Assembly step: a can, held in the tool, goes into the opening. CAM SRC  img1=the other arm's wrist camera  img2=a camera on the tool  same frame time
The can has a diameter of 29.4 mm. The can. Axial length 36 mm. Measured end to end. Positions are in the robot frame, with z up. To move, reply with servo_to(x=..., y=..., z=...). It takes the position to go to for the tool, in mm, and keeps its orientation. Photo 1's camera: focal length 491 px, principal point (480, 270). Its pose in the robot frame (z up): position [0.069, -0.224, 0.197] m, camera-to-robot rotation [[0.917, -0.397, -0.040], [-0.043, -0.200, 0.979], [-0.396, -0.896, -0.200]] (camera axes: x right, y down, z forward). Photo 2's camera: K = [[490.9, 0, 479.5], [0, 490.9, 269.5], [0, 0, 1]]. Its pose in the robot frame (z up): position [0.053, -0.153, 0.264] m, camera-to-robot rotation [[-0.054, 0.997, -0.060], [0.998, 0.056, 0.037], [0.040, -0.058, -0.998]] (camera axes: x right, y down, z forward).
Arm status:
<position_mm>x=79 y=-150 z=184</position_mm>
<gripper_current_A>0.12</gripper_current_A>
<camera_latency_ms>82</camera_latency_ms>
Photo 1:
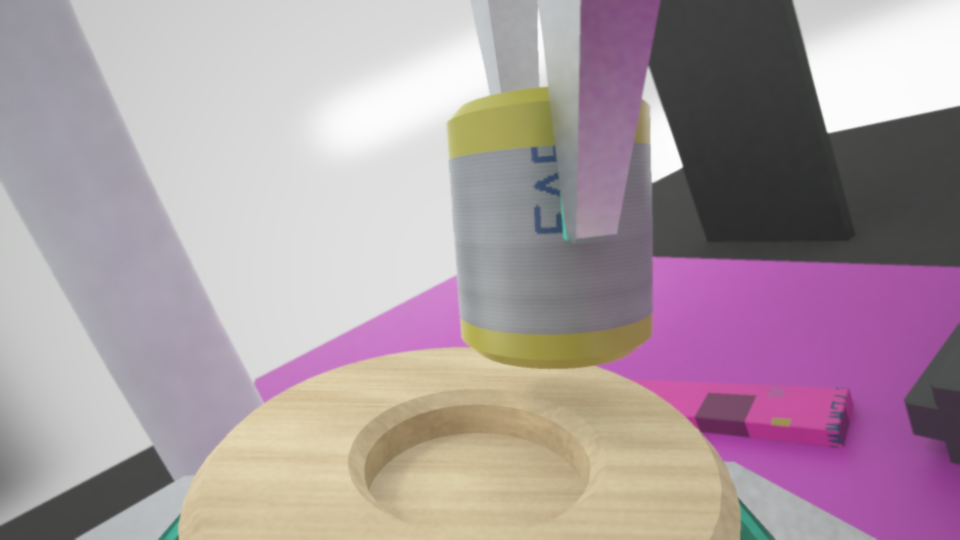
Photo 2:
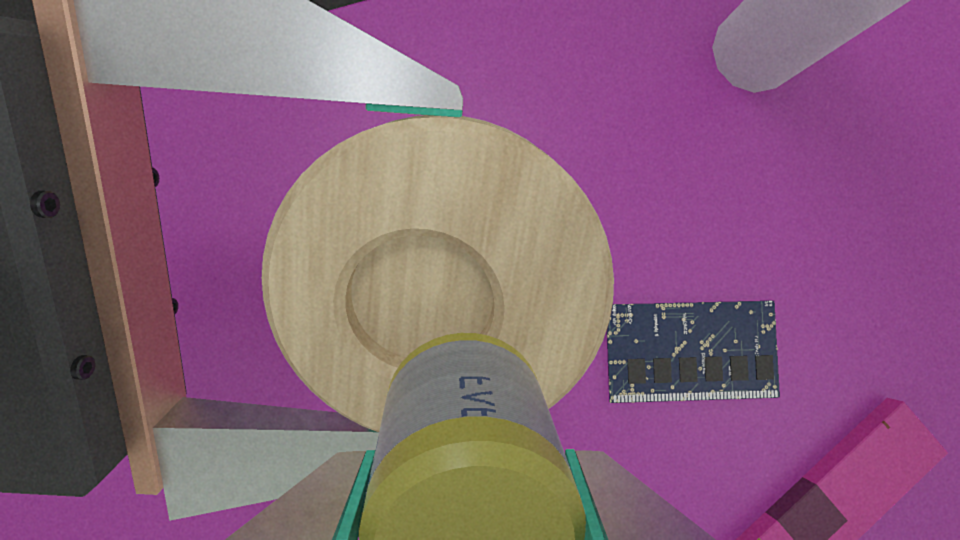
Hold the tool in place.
servo_to(x=79, y=-150, z=184)
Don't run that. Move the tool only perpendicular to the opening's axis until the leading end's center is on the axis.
servo_to(x=67, y=-160, z=189)
